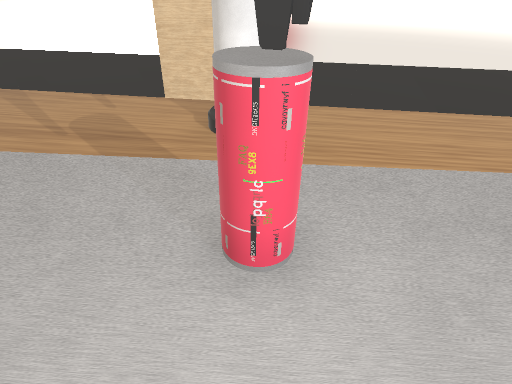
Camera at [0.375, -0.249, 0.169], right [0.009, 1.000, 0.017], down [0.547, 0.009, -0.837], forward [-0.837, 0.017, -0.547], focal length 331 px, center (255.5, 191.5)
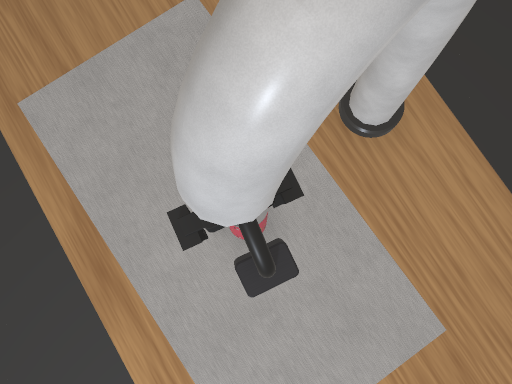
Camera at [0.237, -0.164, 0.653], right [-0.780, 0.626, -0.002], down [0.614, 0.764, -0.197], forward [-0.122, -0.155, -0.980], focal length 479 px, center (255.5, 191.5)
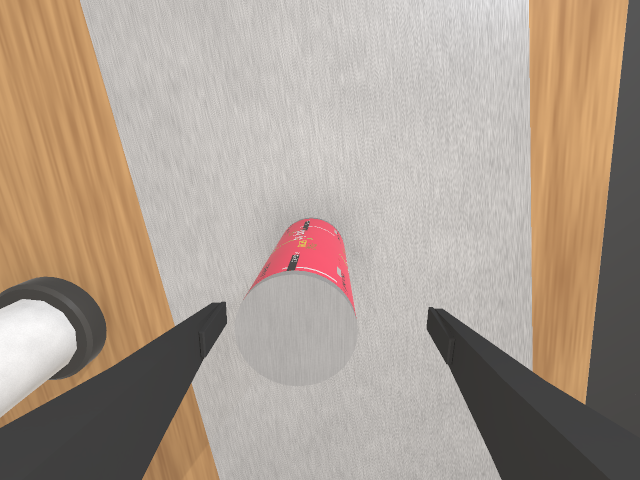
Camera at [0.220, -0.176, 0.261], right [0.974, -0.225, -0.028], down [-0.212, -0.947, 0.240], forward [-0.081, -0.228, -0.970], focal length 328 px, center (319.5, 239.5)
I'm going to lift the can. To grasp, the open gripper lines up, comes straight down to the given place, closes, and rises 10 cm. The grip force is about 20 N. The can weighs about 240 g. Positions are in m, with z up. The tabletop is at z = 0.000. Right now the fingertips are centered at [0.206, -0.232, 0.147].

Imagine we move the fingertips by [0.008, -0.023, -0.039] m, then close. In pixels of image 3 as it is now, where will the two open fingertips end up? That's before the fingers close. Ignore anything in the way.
[278, 314] and [427, 318]

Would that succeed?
No.

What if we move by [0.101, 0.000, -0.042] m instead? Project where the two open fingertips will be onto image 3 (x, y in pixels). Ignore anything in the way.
[453, 231] and [613, 235]

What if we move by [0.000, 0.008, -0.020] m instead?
[235, 275] and [411, 279]

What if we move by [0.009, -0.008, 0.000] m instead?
[255, 326] and [454, 332]

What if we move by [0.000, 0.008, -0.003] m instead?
[223, 290] and [421, 295]

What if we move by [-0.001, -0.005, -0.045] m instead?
[254, 282] and [401, 285]

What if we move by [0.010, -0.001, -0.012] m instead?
[258, 296] and [442, 300]

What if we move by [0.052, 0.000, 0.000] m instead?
[360, 284] and [570, 290]

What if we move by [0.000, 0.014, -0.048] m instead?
[247, 245] and [395, 248]
